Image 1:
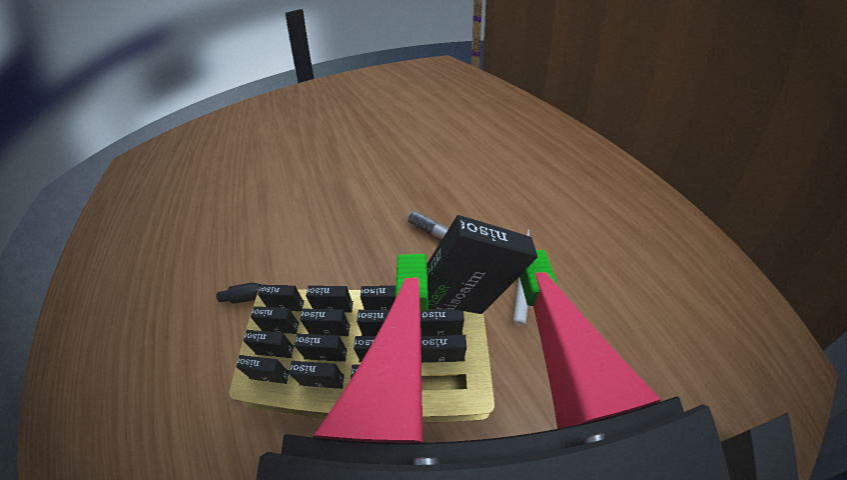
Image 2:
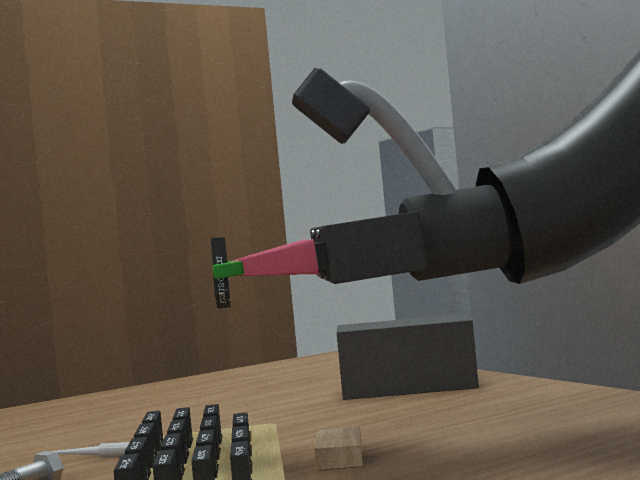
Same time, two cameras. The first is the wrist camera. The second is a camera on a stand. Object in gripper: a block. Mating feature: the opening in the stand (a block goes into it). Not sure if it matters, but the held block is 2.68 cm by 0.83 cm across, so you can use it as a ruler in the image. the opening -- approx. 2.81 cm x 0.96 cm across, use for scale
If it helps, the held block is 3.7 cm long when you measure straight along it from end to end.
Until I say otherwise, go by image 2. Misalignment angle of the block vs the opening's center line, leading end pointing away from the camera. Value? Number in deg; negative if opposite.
-22.5
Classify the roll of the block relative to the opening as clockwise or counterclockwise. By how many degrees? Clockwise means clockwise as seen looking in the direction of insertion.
0.5 degrees counterclockwise
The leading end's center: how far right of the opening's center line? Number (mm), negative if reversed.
-5
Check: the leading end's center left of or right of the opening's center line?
left
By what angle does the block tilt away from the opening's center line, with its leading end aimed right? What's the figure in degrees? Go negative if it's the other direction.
-1.1
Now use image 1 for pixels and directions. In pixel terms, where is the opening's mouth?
(442, 382)
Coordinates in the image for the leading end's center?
(448, 299)
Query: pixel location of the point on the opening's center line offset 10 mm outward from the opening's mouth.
(443, 376)
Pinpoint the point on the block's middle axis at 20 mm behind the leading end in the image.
(473, 268)
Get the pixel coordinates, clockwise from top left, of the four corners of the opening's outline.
(418, 375), (466, 373), (467, 389), (418, 390)
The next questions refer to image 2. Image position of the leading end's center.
(222, 301)
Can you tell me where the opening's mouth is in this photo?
(243, 436)
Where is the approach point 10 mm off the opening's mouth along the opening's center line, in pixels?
(242, 420)
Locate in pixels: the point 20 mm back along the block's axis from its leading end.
(220, 270)
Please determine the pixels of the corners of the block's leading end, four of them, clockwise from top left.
(215, 295), (228, 293), (229, 307), (218, 308)
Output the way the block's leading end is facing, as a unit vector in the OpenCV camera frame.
[0.11, 0.92, -0.38]
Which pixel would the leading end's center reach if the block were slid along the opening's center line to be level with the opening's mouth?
(235, 437)
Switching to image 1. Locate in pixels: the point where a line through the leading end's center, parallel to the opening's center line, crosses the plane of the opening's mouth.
(442, 375)
